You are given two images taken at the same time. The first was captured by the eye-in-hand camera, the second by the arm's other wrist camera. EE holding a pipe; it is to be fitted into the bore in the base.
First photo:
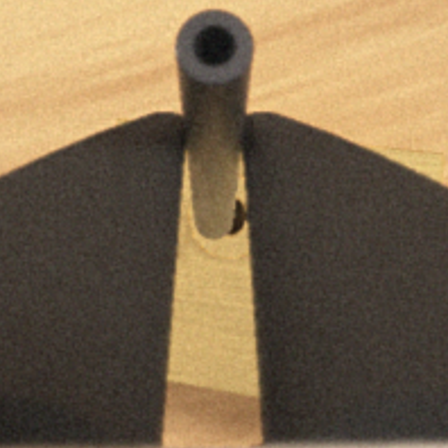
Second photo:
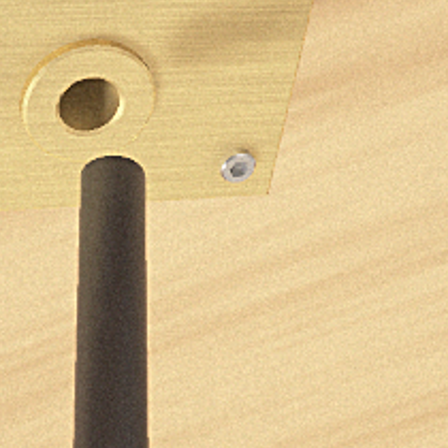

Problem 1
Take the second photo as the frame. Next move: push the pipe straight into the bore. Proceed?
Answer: Not yet. Swing the pipe's back end 17.2° right and 7.3° towards the camera, pivoting on its tip. Move the pipe 0.6 mm right. Then slide it straight in.
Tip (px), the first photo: (213, 219)
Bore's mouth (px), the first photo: (227, 216)
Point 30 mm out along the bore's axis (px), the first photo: (182, 226)
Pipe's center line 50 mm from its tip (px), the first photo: (213, 154)
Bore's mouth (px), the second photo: (90, 107)
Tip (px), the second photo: (112, 177)
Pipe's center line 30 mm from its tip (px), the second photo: (110, 428)
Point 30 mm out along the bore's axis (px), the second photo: (163, 280)
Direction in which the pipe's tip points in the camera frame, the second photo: [0.01, -0.80, 0.60]
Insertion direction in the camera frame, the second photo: [-0.24, -0.64, 0.73]
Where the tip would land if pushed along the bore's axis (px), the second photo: (84, 108)
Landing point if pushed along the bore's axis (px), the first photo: (230, 215)
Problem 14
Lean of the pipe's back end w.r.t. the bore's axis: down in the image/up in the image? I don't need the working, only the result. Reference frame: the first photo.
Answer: Up
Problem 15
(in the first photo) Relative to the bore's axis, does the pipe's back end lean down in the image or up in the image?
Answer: Up
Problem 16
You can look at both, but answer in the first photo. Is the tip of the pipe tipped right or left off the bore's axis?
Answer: Left
